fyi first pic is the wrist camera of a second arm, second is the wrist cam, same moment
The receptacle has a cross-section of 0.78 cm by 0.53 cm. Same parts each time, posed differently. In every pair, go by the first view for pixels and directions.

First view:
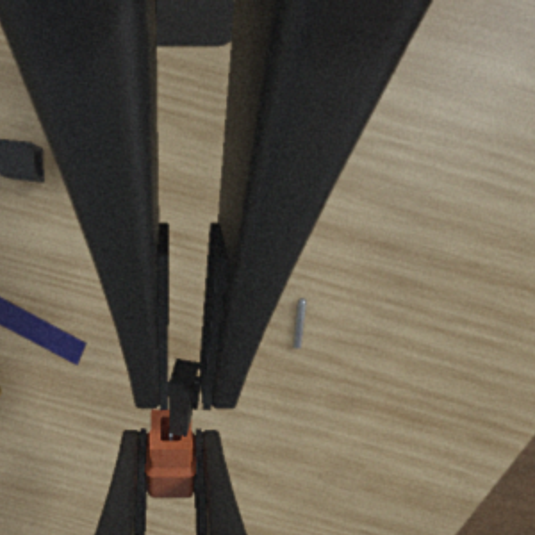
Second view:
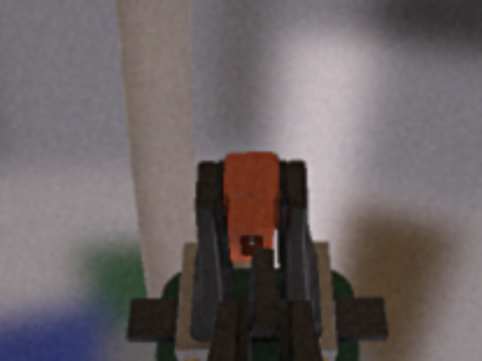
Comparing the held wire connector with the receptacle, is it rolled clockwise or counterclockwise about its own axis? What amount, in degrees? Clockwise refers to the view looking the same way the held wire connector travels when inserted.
13 degrees clockwise
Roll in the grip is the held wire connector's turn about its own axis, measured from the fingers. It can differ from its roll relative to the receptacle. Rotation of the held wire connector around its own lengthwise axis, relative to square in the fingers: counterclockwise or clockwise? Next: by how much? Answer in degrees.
13 degrees clockwise
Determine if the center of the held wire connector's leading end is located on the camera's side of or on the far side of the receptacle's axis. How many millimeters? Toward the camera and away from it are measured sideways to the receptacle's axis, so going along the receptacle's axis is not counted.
0.3 mm to the camera's side
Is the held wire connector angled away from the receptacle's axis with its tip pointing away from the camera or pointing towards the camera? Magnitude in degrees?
8 degrees away
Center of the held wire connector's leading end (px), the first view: [180, 423]
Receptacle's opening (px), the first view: [171, 428]
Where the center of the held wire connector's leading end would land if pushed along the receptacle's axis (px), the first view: [180, 429]

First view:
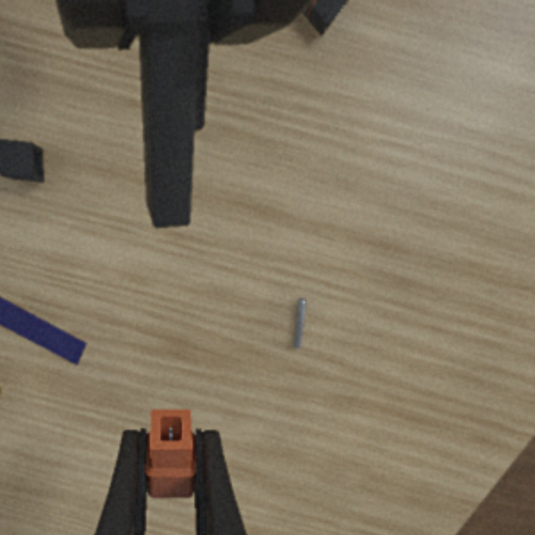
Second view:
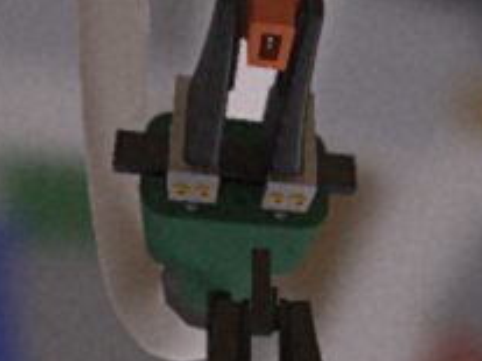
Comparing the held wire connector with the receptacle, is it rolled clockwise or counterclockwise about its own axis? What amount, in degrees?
10 degrees counterclockwise
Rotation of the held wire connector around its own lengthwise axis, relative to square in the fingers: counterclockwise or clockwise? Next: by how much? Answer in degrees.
0 degrees
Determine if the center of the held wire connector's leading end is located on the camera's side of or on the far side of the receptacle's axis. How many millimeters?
9.2 mm to the camera's side
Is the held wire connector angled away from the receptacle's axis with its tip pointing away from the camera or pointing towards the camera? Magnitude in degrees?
1 degree away
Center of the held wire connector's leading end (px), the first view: [167, 214]
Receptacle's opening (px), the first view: [171, 428]
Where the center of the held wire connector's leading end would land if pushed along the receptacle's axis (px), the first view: [168, 459]
